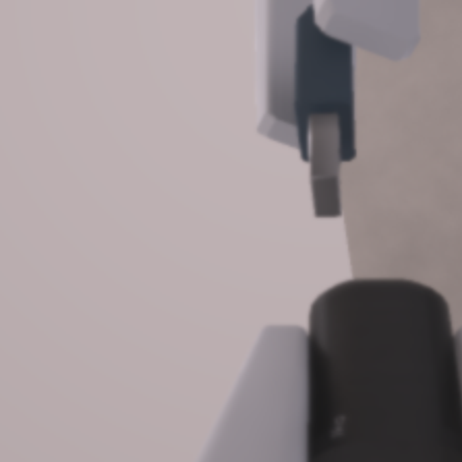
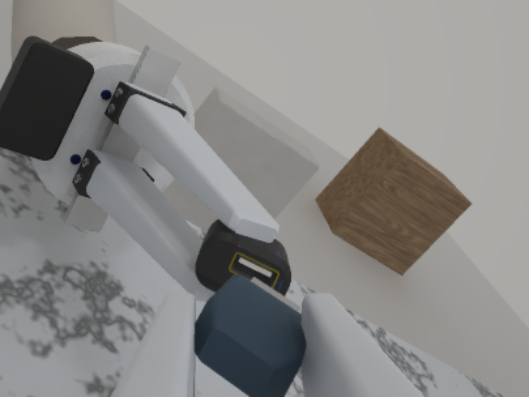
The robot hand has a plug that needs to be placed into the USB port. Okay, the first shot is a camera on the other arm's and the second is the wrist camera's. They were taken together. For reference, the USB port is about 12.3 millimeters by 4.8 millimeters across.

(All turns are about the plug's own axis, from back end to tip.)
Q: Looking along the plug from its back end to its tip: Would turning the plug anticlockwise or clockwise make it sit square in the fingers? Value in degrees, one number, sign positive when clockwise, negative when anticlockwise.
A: -29
